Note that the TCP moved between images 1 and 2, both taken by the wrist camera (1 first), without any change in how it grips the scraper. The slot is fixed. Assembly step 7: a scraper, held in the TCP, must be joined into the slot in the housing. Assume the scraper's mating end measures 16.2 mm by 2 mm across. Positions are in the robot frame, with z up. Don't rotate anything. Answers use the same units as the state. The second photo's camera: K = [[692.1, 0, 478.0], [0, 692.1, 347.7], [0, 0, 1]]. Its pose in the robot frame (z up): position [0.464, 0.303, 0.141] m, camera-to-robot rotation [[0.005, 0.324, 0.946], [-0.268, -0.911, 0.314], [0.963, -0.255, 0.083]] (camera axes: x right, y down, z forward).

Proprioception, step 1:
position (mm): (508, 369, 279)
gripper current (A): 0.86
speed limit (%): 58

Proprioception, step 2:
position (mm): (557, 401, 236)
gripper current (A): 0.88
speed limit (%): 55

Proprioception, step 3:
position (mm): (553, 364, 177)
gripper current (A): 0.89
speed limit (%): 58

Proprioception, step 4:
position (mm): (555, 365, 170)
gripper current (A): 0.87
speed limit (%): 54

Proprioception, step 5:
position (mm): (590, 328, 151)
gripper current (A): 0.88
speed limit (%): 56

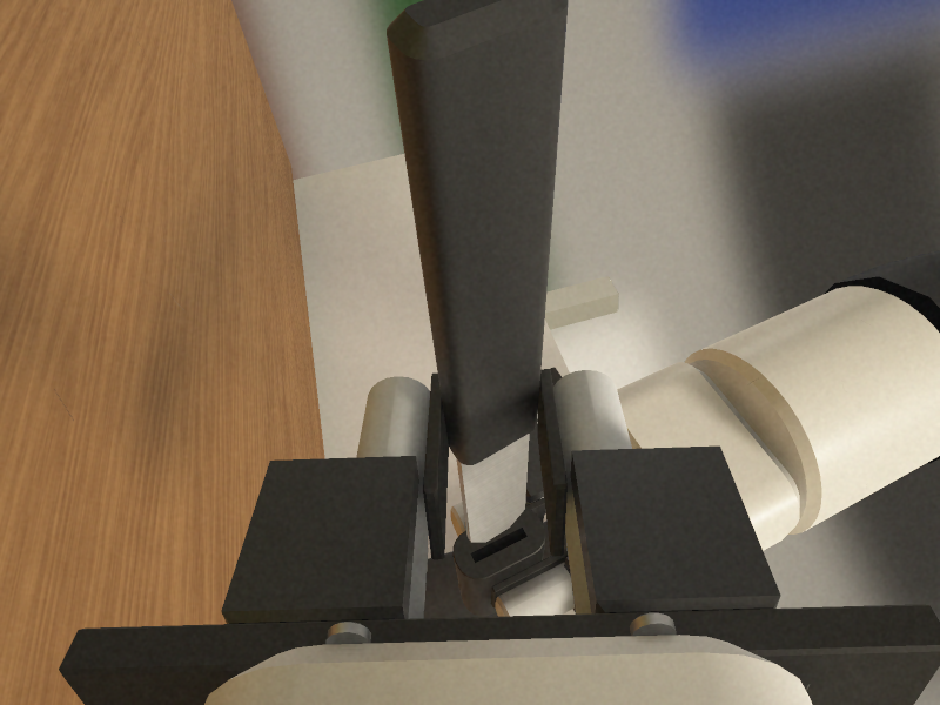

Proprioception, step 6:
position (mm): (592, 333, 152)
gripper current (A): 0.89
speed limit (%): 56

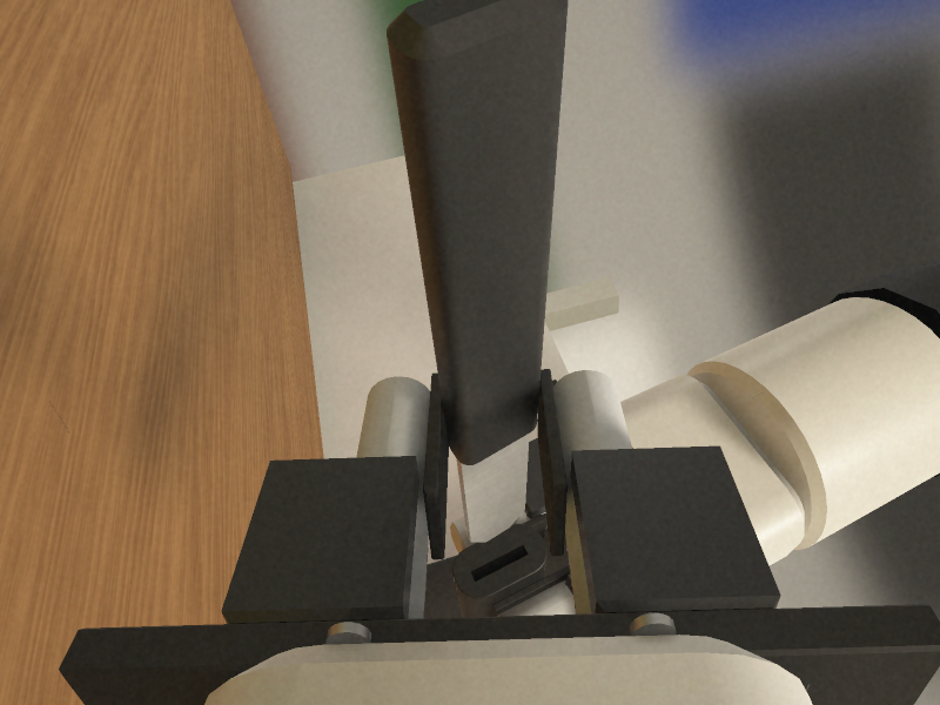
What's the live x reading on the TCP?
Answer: 592 mm
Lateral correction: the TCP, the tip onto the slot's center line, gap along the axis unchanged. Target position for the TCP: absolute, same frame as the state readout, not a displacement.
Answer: (592, 333, 153)
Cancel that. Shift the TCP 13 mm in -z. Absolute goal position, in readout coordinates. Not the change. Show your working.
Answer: Now at (592, 333, 152)
Move by (0, 0, -13)
x: 592 + 0 = 592
y: 333 + 0 = 333
z: 152 - 13 = 139
So: (592, 333, 139)
